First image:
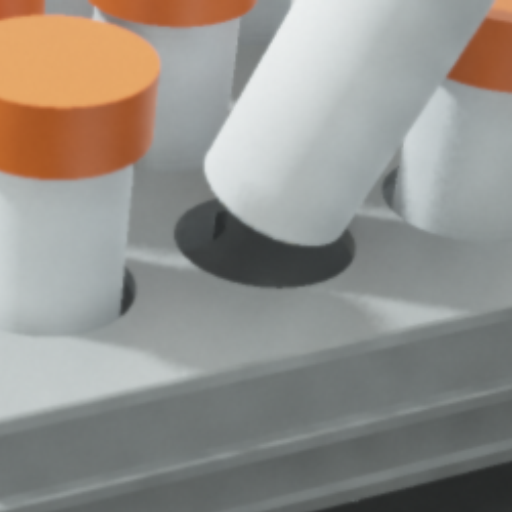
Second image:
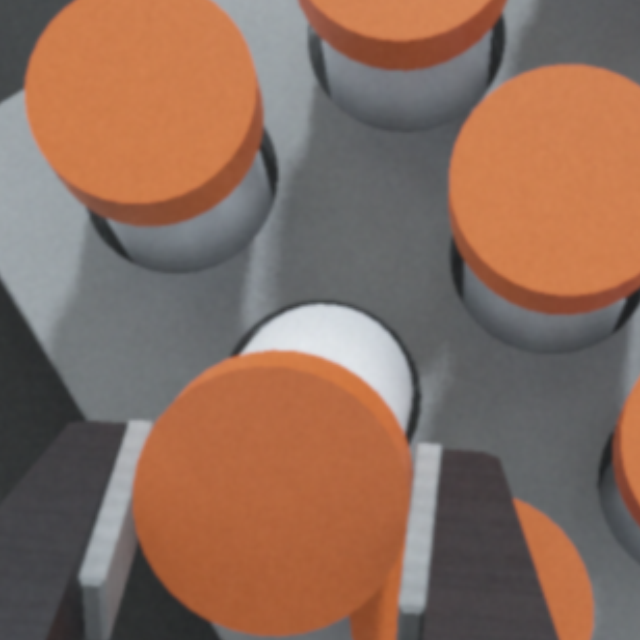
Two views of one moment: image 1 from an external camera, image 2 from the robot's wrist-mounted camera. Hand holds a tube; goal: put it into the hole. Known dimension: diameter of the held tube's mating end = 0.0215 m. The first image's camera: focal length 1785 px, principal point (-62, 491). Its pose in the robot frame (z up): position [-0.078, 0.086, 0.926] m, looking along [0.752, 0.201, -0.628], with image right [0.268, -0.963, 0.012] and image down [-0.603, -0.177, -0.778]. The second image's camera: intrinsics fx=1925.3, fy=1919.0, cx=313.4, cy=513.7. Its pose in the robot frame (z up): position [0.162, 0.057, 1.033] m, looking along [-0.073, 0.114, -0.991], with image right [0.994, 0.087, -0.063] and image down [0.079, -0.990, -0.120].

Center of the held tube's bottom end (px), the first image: (271, 199)
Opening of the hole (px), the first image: (264, 239)
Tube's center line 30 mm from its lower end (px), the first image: (383, 17)
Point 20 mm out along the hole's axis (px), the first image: (283, 109)
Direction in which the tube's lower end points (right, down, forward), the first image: [-0.35, 0.66, 0.66]
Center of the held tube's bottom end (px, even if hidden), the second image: (324, 391)
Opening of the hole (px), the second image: (320, 398)
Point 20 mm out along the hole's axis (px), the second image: (309, 367)
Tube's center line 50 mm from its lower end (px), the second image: (279, 483)
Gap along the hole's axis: 6.0 mm
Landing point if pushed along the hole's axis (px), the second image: (327, 399)
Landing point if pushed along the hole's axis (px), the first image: (265, 236)
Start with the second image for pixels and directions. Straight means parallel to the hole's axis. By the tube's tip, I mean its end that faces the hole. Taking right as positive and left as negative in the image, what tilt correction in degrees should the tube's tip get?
-2°
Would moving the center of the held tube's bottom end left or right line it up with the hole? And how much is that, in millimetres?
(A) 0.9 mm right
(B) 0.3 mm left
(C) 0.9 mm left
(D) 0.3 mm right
C
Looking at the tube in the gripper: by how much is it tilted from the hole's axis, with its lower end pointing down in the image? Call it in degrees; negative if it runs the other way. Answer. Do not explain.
-21
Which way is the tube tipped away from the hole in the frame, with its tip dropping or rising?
rising
